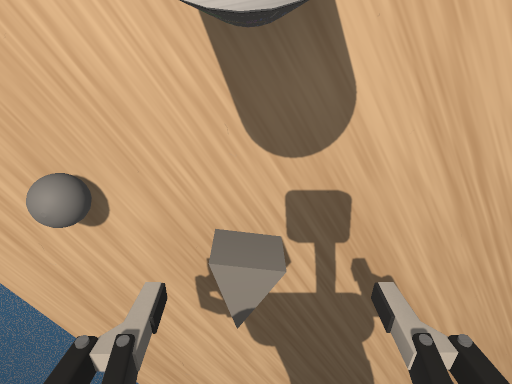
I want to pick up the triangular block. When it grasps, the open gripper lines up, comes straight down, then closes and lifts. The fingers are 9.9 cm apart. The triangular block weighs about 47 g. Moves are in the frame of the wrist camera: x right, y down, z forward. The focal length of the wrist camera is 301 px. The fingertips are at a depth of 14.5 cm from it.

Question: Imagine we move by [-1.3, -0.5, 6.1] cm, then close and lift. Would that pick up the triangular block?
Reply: Yes

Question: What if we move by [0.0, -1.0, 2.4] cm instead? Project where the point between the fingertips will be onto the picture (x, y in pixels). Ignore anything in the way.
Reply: [268, 258]

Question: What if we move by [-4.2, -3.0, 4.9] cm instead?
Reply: [201, 218]

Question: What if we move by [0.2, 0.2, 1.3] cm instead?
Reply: [273, 286]

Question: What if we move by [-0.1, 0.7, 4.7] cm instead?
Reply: [264, 276]
